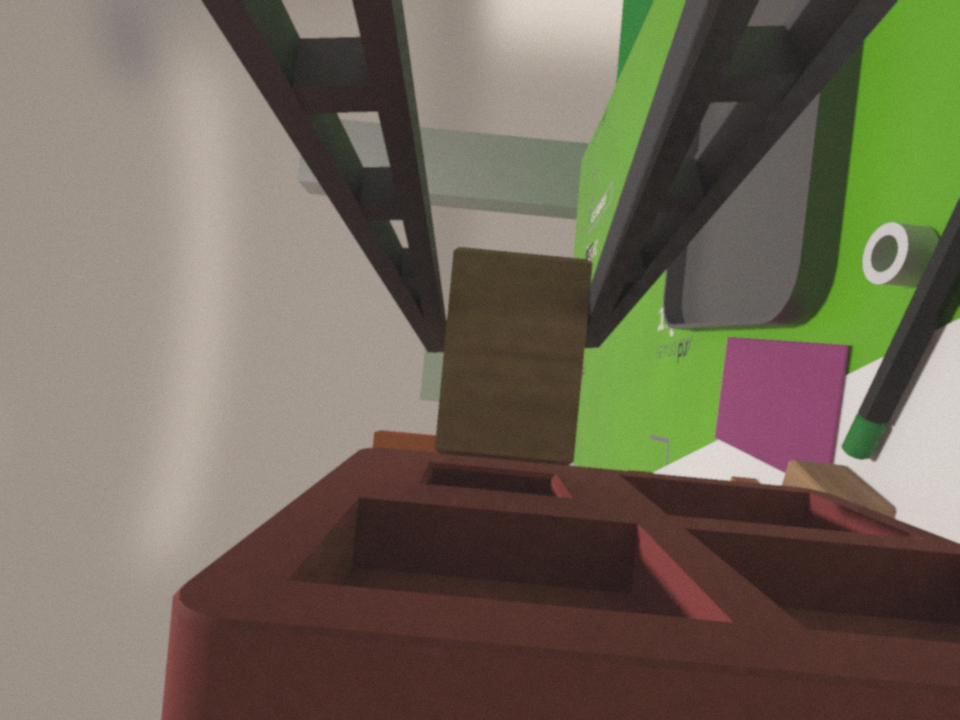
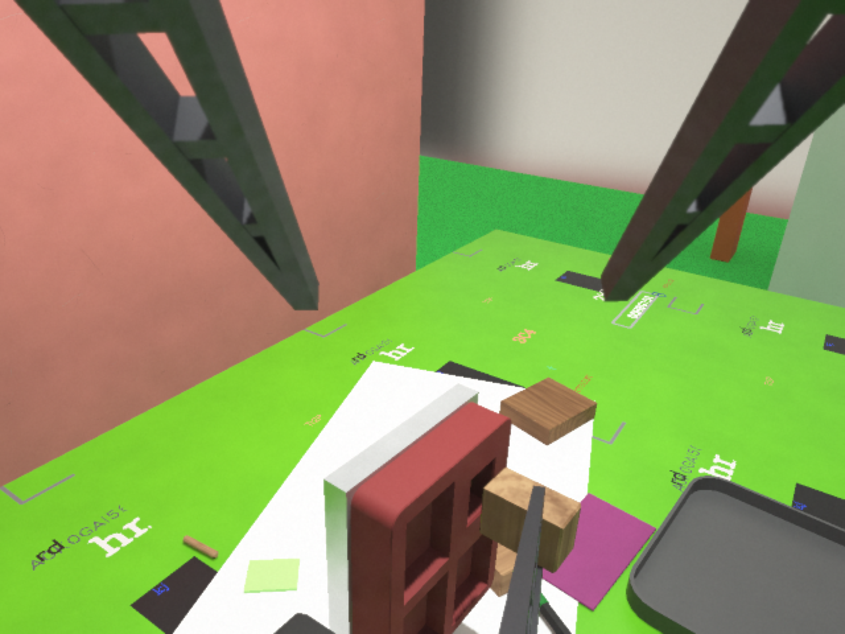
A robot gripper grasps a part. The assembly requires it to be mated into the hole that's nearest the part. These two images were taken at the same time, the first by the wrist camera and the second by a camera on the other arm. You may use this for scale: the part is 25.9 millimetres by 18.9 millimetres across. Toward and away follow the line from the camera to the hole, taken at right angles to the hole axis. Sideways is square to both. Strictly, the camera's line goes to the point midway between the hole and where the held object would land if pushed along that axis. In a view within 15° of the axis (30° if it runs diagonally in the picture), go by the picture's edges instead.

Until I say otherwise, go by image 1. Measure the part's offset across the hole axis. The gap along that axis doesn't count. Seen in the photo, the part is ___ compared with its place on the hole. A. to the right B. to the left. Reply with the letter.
A

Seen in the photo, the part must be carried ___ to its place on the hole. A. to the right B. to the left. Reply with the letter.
B

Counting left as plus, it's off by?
-1 mm
